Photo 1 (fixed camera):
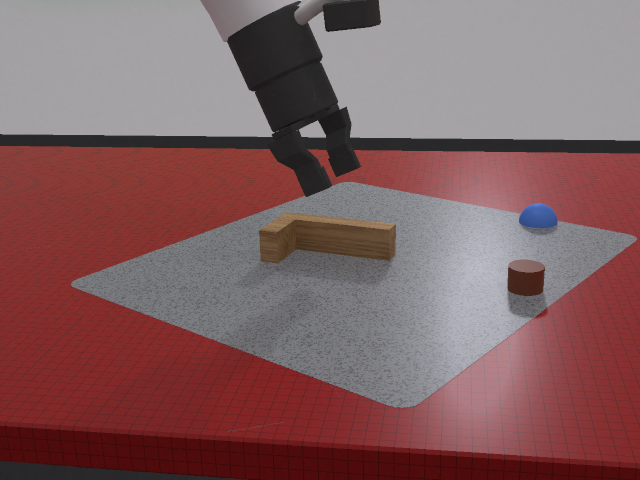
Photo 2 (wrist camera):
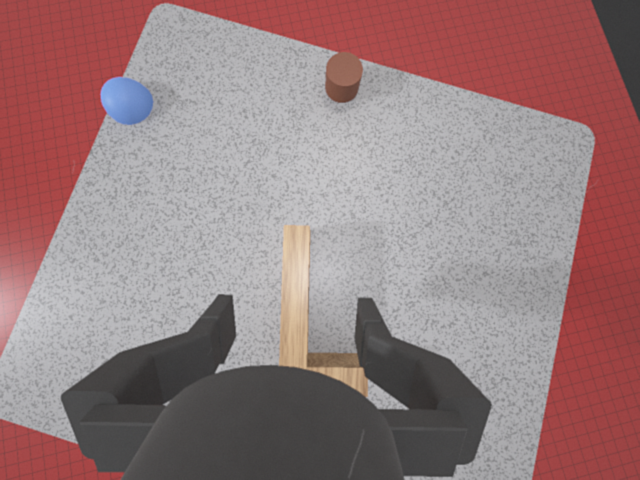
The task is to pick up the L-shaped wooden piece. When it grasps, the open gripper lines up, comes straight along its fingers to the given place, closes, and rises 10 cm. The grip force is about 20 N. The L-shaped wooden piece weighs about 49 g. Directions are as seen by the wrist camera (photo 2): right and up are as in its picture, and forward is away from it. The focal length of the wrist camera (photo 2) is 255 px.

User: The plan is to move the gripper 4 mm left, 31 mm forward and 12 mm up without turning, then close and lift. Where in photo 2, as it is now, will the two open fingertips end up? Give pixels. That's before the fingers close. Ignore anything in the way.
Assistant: [244, 282] and [342, 284]

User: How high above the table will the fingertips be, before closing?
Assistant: 40 mm

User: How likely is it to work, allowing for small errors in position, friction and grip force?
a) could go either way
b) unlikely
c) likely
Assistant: b

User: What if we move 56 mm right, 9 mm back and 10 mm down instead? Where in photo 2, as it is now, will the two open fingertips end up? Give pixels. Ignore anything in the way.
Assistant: [346, 342] and [474, 344]

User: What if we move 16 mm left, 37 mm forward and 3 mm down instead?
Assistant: [229, 304] and [323, 306]
